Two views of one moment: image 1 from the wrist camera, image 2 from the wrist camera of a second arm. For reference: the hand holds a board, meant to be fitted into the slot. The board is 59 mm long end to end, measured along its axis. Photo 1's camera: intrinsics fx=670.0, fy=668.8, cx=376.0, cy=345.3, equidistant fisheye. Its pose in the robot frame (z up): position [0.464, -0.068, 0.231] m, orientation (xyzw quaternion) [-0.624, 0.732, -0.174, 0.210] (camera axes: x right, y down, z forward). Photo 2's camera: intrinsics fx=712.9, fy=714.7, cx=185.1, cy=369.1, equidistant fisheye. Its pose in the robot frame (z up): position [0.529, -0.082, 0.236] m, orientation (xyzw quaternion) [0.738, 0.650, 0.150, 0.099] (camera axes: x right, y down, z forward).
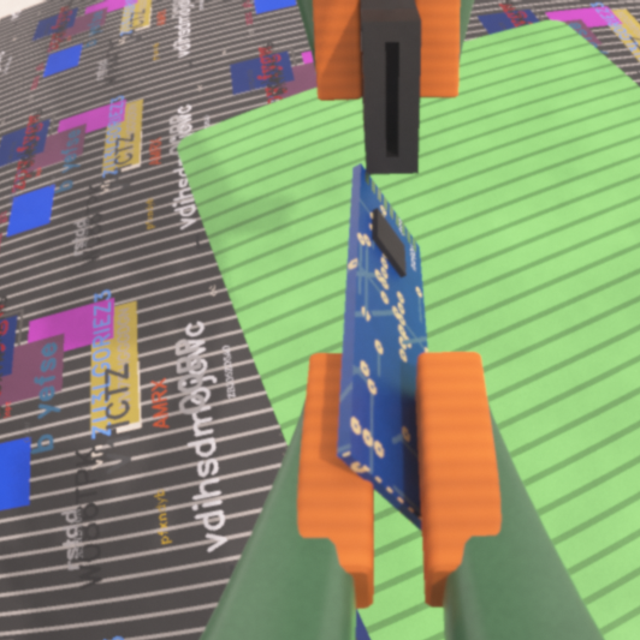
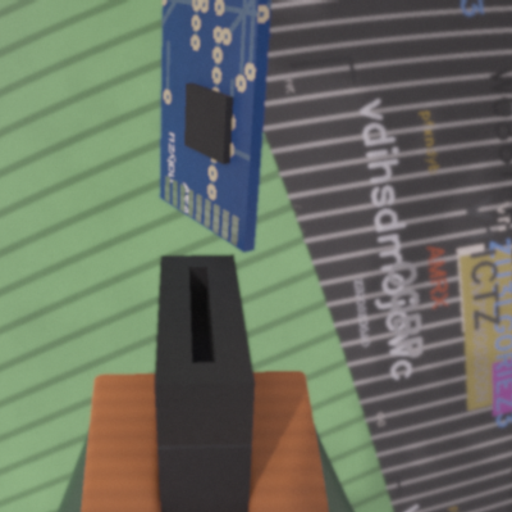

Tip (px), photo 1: (387, 207)
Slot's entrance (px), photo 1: (392, 101)
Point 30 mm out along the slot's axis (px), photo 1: (407, 201)
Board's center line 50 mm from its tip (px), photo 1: (392, 437)
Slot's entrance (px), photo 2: (200, 308)
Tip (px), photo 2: (203, 222)
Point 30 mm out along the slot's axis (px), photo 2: (197, 15)
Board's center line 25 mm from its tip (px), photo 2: (210, 26)
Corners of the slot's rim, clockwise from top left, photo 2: (189, 266), (207, 266), (215, 362), (191, 362)
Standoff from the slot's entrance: 1.9 mm
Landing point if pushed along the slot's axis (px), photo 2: (203, 236)
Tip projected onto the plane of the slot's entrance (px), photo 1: (387, 201)
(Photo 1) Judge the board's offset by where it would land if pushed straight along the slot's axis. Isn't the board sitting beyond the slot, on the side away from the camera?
Yes
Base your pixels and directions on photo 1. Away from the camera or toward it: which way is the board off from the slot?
away
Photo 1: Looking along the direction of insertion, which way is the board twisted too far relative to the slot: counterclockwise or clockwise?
counterclockwise
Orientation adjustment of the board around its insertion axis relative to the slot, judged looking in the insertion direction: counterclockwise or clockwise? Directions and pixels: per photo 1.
clockwise
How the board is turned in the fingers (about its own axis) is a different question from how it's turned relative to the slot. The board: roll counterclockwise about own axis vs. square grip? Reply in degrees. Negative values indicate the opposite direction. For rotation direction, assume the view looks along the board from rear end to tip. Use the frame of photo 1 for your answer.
30
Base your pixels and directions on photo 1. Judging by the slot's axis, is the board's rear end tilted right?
No
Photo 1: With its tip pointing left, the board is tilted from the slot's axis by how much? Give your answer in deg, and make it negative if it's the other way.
-2
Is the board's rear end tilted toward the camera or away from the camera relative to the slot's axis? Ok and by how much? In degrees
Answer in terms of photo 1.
Toward, 1°
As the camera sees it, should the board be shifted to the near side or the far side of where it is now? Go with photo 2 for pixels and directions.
the near side
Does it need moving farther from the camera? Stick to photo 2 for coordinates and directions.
No.
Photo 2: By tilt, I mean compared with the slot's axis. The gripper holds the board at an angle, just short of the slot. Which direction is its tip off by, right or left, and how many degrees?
Left, 2 degrees
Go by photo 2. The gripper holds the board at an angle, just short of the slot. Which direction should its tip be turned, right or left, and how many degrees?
Right, 2 degrees
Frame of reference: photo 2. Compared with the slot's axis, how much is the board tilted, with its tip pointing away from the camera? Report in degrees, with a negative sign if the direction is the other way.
1
